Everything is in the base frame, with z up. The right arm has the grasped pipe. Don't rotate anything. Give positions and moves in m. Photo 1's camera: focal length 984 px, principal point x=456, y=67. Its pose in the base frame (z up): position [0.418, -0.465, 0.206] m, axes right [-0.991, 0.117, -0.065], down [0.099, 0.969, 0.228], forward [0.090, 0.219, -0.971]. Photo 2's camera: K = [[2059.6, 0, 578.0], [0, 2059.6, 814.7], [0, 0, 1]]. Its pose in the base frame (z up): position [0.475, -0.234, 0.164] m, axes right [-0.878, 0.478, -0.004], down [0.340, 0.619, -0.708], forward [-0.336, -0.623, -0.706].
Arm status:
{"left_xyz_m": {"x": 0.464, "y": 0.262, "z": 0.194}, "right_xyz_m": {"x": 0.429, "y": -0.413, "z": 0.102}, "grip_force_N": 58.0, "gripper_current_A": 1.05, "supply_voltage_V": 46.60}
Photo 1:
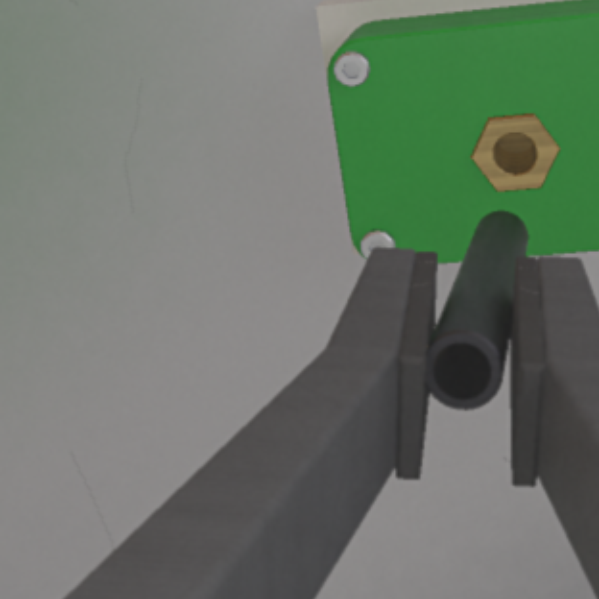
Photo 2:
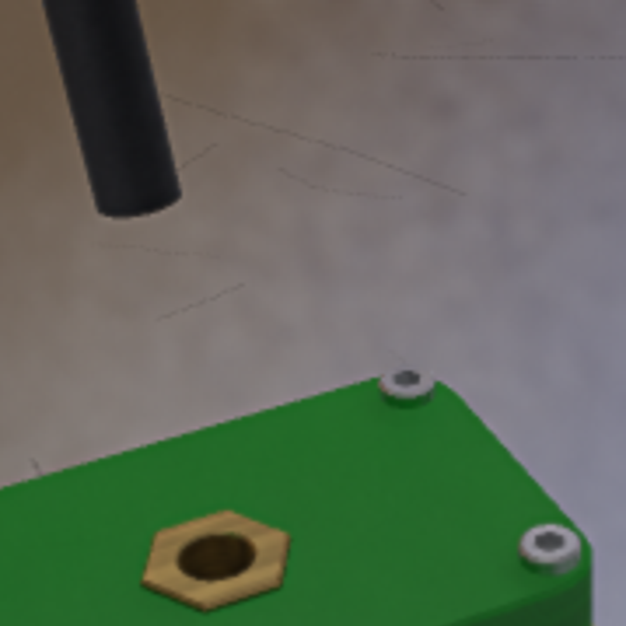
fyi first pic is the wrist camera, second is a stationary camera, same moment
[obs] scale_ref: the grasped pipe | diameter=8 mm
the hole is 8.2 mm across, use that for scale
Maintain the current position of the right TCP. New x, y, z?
{"x": 0.429, "y": -0.413, "z": 0.102}
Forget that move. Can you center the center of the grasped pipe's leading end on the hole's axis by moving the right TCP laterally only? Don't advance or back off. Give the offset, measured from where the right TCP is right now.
{"x": -0.002, "y": 0.001, "z": 0.000}
